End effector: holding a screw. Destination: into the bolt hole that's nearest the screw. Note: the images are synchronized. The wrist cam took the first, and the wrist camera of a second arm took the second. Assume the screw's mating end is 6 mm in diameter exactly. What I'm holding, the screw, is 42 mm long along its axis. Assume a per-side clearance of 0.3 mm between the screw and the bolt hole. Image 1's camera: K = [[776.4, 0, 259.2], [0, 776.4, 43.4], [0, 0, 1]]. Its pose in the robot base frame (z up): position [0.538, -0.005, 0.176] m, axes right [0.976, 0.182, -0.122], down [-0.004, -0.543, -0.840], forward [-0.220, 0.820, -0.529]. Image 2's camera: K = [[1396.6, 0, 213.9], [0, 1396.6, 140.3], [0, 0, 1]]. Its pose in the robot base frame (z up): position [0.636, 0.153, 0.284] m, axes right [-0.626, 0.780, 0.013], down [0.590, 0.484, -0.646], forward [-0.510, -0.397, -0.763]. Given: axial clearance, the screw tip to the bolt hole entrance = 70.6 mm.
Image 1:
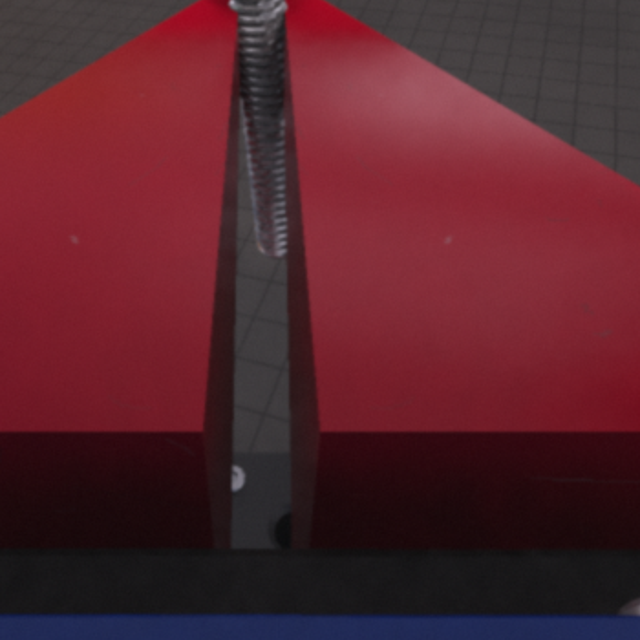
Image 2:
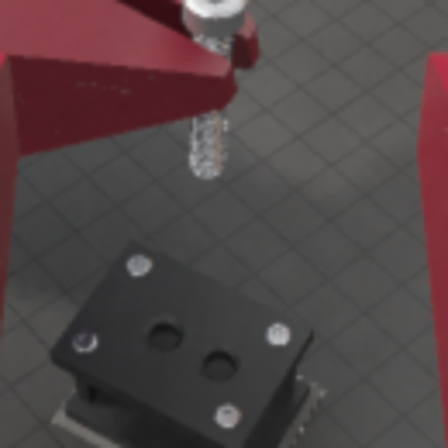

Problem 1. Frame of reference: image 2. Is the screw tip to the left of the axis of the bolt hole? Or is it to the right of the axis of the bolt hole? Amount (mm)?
0 mm
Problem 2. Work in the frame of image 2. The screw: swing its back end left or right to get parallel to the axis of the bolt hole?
left
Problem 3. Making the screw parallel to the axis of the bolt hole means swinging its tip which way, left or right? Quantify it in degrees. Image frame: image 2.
3 degrees right
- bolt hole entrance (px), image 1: (293, 528)
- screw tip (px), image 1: (280, 243)
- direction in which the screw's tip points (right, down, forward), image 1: [0.08, 0.87, 0.49]
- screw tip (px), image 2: (206, 164)
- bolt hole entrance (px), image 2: (218, 362)
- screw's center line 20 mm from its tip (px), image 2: (210, 89)
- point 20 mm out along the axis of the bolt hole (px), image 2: (216, 314)
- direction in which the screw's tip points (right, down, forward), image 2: [-0.03, 0.60, 0.80]
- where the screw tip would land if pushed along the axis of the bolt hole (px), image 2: (217, 361)
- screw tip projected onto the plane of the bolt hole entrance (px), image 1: (293, 530)
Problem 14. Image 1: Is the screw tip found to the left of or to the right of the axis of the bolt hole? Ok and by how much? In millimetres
0 mm
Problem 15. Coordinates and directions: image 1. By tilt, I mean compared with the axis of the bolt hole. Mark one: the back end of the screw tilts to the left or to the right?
left
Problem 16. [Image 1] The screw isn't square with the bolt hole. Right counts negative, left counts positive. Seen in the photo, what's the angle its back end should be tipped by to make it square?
-2°
